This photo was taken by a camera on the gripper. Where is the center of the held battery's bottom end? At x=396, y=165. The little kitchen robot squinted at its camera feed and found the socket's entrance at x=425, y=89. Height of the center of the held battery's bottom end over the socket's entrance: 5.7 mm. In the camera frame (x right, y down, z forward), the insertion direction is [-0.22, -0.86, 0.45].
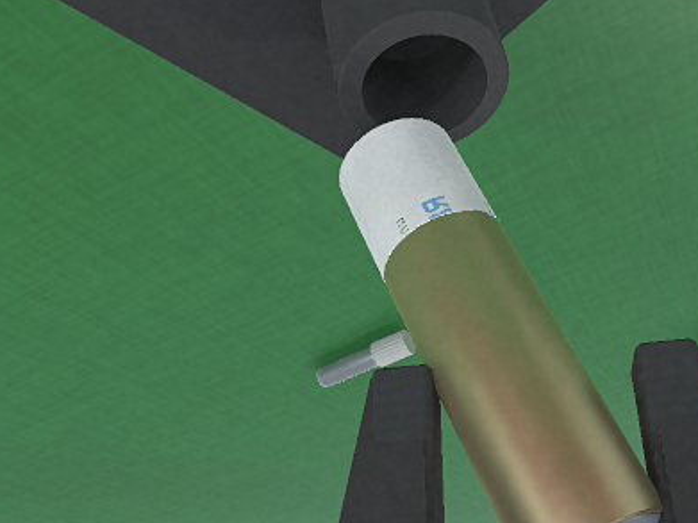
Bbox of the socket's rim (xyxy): [361, 34, 487, 136]
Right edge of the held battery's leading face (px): x=450, y=143
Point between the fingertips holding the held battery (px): x=533, y=367
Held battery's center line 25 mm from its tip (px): x=461, y=289
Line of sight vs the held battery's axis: 48 degrees
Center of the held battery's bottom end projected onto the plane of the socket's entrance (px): x=390, y=138
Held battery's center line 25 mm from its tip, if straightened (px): x=426, y=301

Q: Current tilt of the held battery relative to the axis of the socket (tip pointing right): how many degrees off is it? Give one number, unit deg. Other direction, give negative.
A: -12

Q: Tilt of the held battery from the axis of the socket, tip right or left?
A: Left

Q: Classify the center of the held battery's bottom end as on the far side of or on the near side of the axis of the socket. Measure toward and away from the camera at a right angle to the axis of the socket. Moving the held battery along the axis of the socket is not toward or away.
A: Far side

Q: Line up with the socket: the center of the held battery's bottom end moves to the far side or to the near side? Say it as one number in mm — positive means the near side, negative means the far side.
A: 8.0
